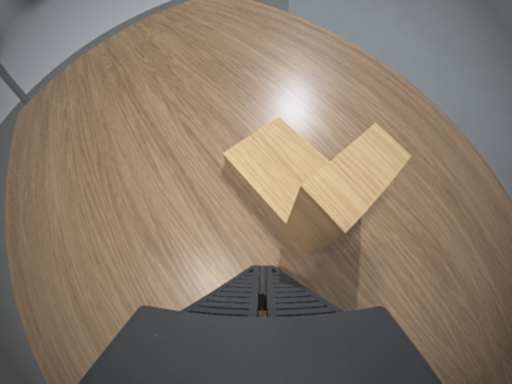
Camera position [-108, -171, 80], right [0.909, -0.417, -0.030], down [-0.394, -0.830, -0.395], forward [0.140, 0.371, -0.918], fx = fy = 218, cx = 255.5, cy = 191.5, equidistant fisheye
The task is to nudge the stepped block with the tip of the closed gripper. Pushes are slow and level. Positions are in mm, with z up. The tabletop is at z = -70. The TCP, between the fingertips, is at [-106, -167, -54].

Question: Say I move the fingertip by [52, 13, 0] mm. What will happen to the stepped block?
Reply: It slides, and turns counterclockwise by about 25° (seen from above).

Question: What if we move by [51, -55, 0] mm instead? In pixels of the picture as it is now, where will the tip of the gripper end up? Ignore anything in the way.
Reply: [370, 308]
